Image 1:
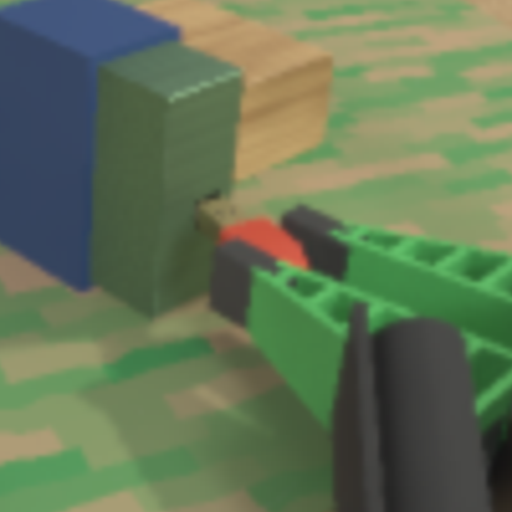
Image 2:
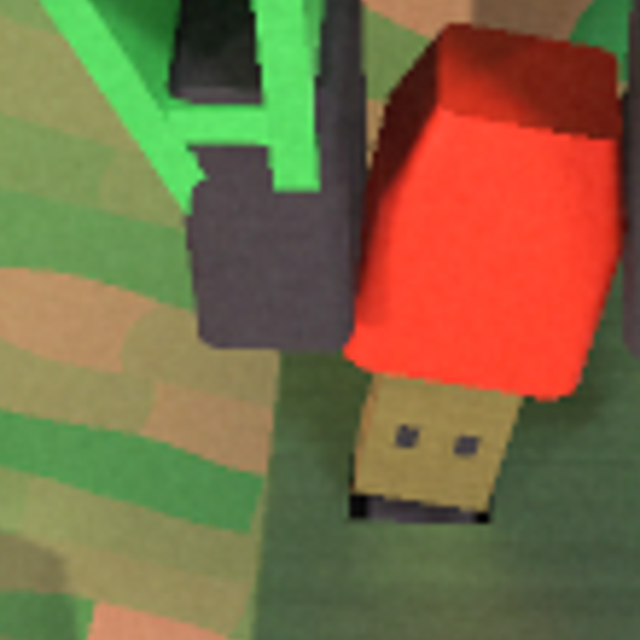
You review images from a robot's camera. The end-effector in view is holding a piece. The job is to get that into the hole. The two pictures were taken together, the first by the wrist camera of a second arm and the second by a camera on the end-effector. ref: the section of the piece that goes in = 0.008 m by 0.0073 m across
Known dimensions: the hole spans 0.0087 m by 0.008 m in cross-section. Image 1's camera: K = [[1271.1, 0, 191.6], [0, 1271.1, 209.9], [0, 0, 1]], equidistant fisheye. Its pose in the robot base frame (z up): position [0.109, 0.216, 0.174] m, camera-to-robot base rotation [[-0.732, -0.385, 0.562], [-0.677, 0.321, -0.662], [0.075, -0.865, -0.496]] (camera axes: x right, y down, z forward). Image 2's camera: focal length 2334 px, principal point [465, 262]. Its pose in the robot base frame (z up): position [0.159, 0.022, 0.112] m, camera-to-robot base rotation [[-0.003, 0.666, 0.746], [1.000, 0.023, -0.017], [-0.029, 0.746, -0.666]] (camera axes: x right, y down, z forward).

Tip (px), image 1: [209, 212]
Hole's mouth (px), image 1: [205, 211]
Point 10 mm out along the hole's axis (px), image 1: [238, 227]
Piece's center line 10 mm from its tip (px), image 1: [234, 235]
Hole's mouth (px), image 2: [422, 469]
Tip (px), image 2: [420, 458]
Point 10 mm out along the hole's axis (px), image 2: [420, 365]
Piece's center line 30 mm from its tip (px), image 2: [529, 83]
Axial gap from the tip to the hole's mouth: 1.0 mm
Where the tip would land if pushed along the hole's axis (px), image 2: [420, 467]
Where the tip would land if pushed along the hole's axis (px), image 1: [206, 211]
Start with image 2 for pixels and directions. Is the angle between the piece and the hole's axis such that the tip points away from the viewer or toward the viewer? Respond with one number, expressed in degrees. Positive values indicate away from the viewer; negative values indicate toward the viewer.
-4
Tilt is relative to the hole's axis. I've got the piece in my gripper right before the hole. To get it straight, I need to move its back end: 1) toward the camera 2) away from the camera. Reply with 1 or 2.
1
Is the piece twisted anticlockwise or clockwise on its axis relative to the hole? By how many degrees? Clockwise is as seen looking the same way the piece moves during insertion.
0°
